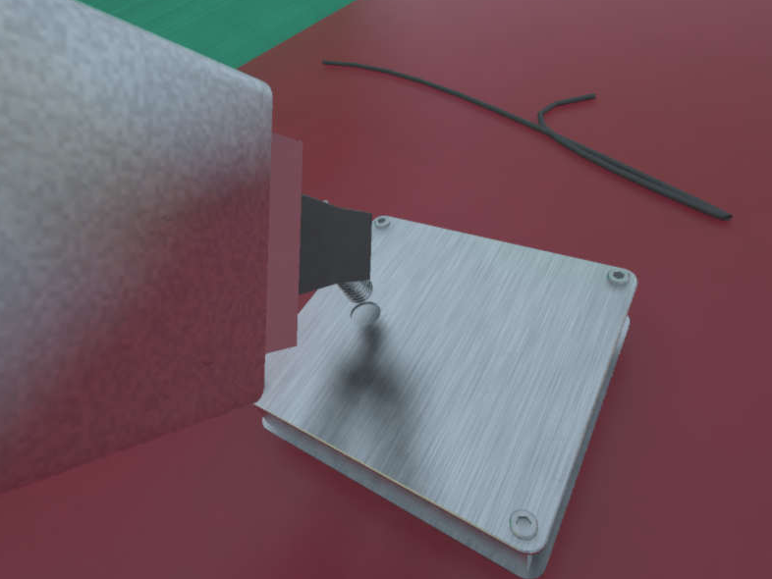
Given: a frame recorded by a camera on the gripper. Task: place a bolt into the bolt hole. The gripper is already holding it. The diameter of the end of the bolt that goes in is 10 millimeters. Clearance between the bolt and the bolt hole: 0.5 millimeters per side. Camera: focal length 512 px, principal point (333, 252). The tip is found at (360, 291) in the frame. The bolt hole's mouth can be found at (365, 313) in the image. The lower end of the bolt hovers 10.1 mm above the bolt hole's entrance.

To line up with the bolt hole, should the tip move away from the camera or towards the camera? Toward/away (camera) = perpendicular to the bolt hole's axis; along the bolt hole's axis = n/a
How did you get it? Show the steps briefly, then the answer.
Tip at (360, 291), bolt hole at (365, 313)
Gap along the axis ≈ 10.1 mm
Pushed straight in, it lands at (366, 310)
Its miss has a component of 2.2 px away from the camera
Scale that way ≈ 2.16 px/mm
Offset = 2.2 / 2.16 = 1.0 mm
Final answer: Towards
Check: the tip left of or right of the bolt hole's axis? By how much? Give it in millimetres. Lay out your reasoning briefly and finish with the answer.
Tip at (360, 291), bolt hole at (365, 313)
Gap along the axis ≈ 10.1 mm
Pushed straight in, it lands at (366, 310)
Its miss has a component of 2.3 px right
Scale that way ≈ 2.85 px/mm
Offset = 2.3 / 2.85 = 0.8 mm
Final answer: Right, 0.8 mm
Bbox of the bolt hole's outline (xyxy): [350, 301, 380, 326]
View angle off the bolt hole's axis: 41 degrees
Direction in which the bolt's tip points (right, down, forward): [0.42, 0.59, 0.69]
